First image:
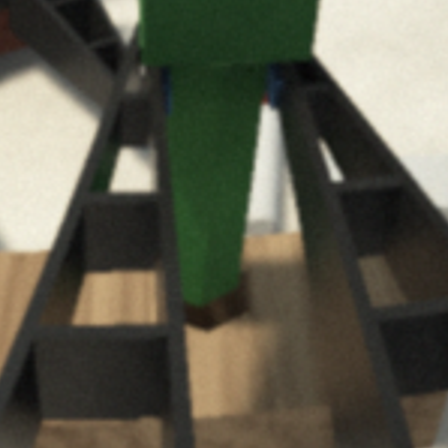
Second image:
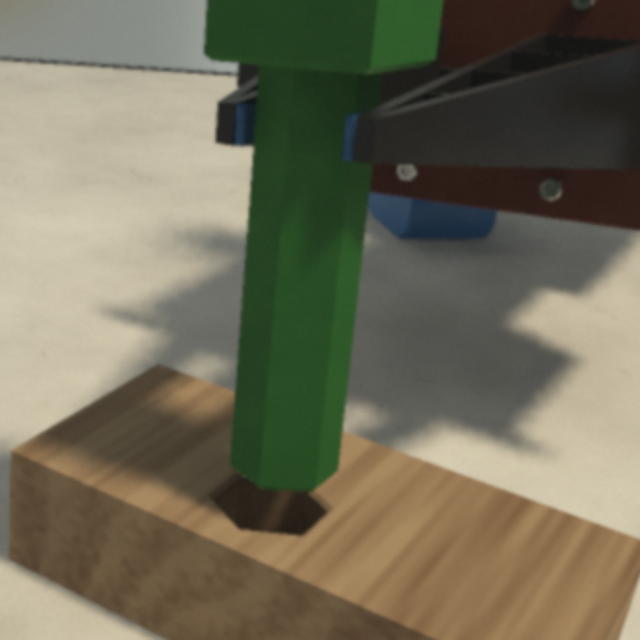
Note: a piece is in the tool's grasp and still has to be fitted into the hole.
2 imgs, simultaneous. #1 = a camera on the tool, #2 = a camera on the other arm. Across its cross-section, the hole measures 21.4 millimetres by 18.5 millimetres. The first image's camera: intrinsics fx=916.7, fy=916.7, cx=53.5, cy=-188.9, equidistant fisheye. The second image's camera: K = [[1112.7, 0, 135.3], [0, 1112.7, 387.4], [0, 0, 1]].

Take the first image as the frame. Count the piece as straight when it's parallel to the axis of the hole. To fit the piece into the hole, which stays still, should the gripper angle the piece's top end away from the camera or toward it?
Angle the top end 5 degrees away from the camera.

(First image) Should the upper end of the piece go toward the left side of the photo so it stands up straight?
Yes

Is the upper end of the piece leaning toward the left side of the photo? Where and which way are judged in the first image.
No

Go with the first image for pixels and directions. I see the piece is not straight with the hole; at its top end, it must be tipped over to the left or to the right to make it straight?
It must be tipped to the left.

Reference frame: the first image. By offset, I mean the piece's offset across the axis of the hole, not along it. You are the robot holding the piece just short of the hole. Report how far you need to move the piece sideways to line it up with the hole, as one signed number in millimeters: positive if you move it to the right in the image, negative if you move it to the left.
+1.8 mm
